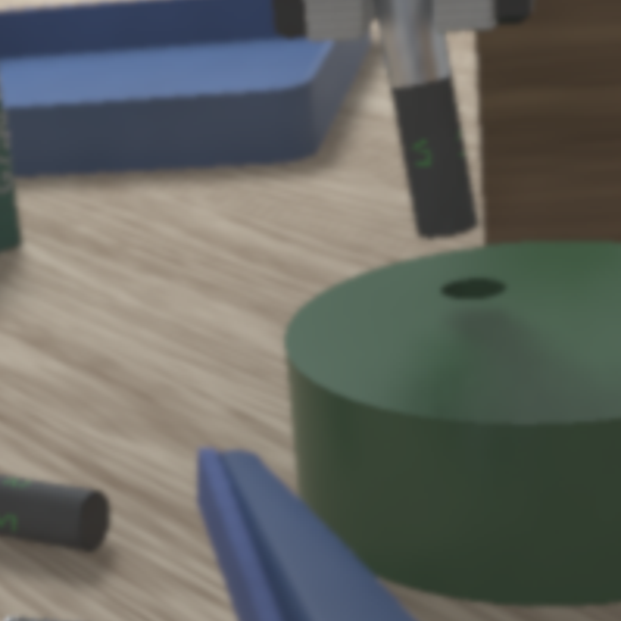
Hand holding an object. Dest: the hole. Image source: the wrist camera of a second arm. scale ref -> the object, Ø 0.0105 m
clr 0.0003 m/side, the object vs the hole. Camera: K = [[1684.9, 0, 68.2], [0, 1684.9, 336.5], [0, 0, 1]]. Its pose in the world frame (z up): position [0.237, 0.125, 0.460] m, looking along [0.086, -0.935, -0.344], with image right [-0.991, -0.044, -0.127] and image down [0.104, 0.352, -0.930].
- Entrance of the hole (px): (473, 288)
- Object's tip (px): (448, 231)
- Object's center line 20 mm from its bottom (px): (427, 116)
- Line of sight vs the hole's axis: 70°
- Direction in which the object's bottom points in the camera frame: [0.22, 0.95, 0.23]
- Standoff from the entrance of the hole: 11.2 mm
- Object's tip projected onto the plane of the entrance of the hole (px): (451, 293)

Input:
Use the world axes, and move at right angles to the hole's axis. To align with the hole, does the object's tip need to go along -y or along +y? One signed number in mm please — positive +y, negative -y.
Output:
-1.3

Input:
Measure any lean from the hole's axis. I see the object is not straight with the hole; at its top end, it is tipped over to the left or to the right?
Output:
It is tipped to the left.

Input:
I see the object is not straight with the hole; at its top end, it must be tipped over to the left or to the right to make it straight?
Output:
It must be tipped to the right.

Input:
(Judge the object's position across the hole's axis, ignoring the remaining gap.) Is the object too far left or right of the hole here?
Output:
left

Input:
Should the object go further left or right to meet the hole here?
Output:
right

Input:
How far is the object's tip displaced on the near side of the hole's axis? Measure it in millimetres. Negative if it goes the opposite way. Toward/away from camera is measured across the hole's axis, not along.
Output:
1.9

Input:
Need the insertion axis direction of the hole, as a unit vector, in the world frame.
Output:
[0.00, 0.00, -1.00]

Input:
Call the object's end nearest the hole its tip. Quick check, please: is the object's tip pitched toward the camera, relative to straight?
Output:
Yes

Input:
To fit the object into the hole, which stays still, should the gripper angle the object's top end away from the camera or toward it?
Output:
Angle the top end 5 degrees toward the camera.

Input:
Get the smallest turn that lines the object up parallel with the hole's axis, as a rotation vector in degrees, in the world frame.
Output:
[-6, -6, 0]

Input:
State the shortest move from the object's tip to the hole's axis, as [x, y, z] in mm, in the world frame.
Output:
[-4.0, -1.3, 0.0]
